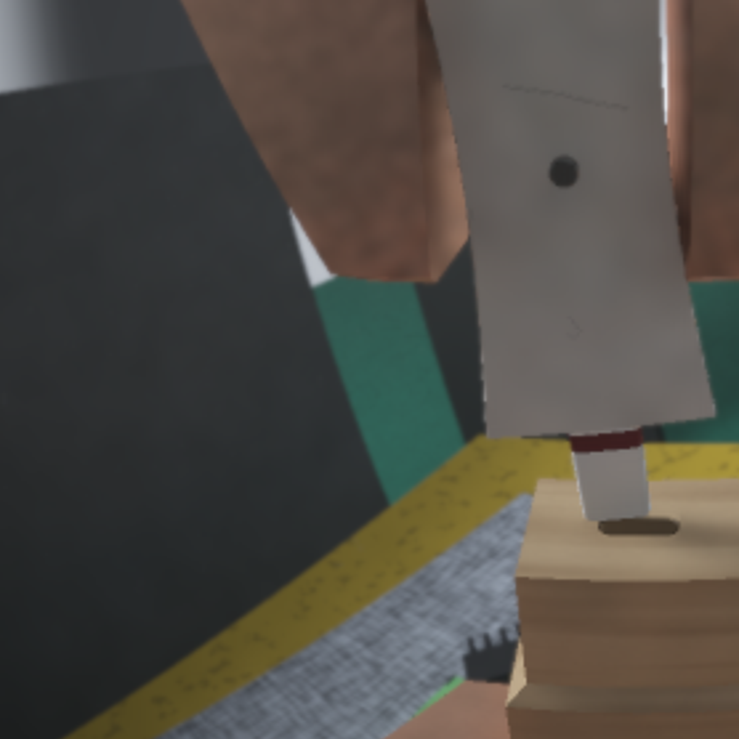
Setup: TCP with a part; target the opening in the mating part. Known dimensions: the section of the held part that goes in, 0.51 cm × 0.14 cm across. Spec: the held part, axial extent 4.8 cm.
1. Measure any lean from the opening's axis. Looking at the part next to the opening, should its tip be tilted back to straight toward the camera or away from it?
Its tip should be tilted back toward the camera.
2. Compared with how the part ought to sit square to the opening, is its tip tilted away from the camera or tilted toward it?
Away from the camera
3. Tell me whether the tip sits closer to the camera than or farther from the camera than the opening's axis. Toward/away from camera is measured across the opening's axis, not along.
farther
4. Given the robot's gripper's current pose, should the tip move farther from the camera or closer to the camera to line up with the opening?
closer
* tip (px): (617, 513)
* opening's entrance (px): (639, 526)
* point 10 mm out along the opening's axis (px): (639, 412)
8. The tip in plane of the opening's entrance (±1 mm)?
yes
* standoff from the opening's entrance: 0.4 mm
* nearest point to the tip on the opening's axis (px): (639, 521)
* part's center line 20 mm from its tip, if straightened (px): (615, 266)
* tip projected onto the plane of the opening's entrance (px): (617, 517)
